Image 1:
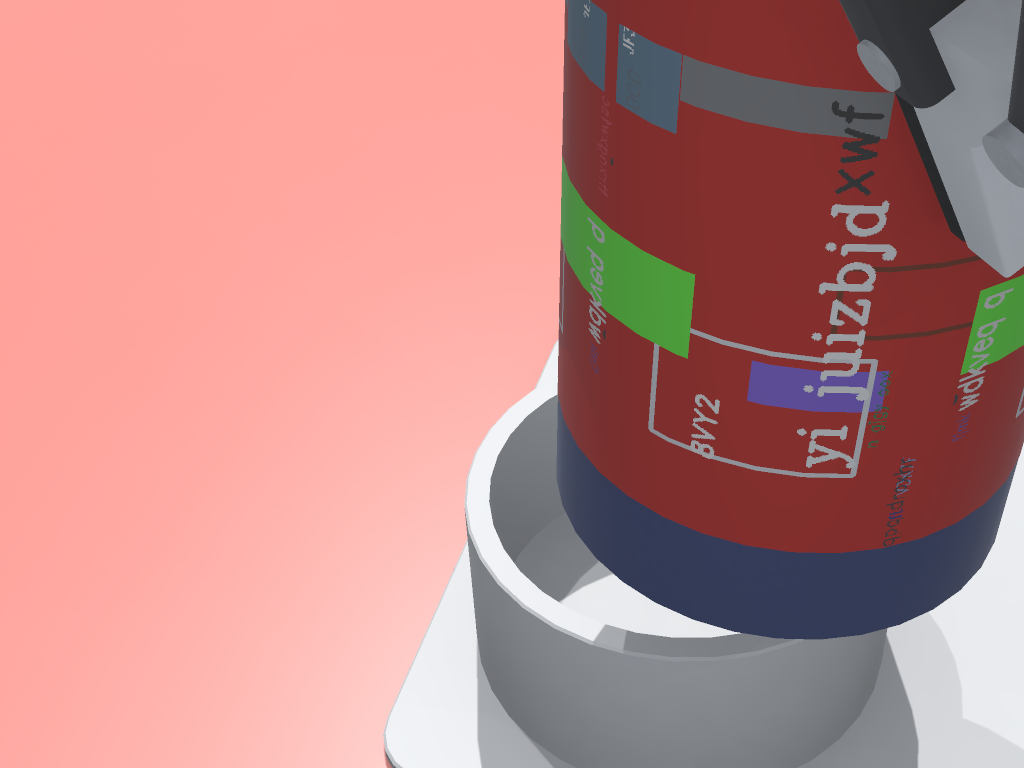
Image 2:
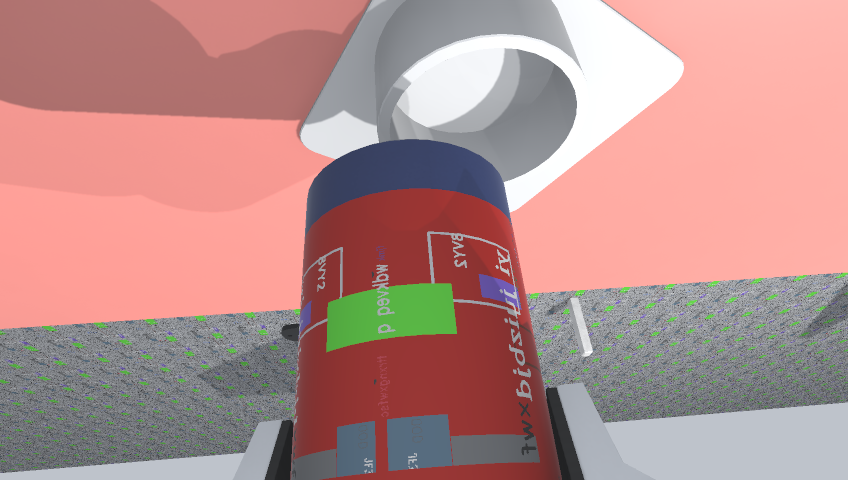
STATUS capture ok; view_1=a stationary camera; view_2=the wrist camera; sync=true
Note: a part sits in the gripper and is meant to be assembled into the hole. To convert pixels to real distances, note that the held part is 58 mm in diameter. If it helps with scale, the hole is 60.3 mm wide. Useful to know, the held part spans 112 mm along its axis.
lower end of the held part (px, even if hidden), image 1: (773, 481)
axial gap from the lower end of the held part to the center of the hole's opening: 25 mm
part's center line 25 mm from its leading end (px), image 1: (795, 333)
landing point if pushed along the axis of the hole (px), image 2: (402, 139)
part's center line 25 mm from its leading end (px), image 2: (412, 276)
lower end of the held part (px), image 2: (406, 200)

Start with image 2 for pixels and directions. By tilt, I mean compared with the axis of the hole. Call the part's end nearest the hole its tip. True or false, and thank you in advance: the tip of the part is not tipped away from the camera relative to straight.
True

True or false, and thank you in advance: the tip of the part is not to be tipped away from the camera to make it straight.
False

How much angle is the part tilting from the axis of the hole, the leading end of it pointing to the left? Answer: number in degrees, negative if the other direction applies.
-1

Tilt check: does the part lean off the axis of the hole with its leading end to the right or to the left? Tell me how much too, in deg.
1 degree right
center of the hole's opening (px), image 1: (681, 488)
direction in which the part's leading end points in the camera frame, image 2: [-0.07, -0.87, 0.50]
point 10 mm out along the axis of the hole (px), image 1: (683, 440)
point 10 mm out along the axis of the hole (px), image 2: (487, 152)
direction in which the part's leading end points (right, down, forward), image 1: [0.00, 0.76, 0.65]
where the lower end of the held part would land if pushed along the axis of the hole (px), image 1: (762, 605)
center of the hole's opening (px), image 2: (482, 129)

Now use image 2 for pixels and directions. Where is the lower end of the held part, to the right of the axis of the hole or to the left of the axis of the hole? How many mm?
26 mm left
